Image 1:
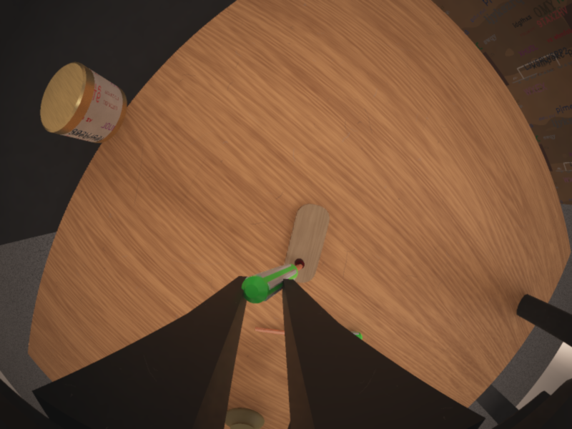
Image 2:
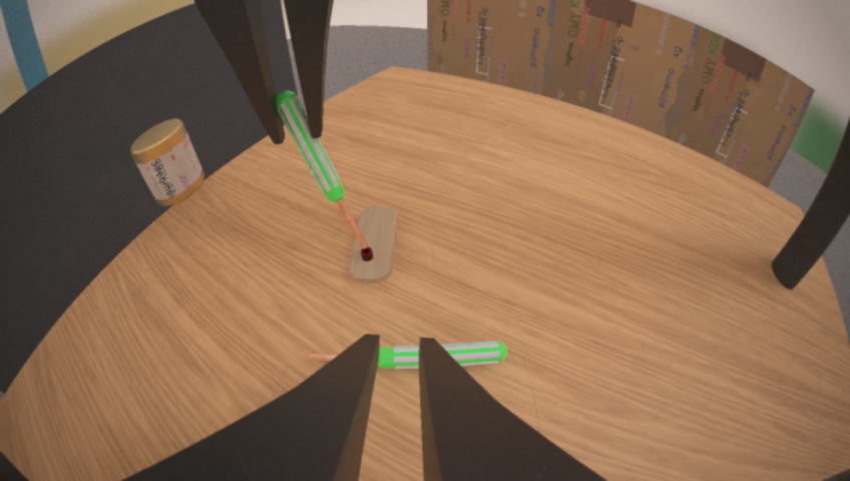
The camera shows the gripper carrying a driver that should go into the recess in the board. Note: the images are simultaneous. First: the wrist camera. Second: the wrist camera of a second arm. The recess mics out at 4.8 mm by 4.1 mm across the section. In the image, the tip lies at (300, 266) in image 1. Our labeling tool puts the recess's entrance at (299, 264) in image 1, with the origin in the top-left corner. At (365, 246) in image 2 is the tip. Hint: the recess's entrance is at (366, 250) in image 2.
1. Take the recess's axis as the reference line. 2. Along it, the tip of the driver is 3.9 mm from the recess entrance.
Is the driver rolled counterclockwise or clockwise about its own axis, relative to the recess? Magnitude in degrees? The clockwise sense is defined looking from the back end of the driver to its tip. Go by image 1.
Can't tell exactly from this view: probably between 43 degrees clockwise and 3 degrees counterclockwise. I'd look again from closer, or from another side.
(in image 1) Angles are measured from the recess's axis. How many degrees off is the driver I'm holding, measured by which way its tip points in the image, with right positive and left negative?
11°
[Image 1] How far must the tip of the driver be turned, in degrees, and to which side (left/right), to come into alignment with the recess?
11 degrees, left
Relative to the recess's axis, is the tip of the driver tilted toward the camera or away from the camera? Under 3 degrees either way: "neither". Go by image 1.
Away
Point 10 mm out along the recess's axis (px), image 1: (301, 268)
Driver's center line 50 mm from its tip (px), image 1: (286, 273)
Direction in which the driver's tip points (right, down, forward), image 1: [0.24, 0.13, 0.96]
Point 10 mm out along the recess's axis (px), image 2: (364, 240)
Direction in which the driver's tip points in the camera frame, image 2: [0.33, 0.75, 0.57]
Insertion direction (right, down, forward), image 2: [0.01, 0.69, 0.73]
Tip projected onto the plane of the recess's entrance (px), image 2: (366, 250)
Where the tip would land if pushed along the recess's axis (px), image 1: (299, 264)
